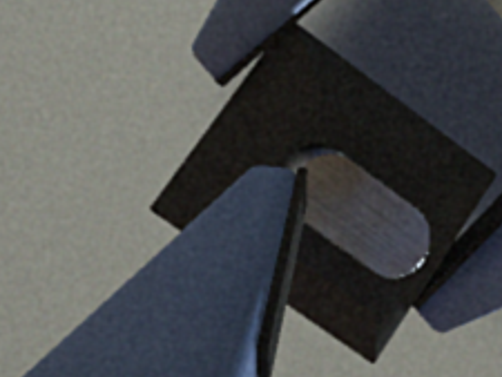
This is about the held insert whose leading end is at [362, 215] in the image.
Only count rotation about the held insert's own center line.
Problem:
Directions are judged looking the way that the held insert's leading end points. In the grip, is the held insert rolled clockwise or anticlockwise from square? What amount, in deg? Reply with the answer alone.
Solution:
12.4° clockwise
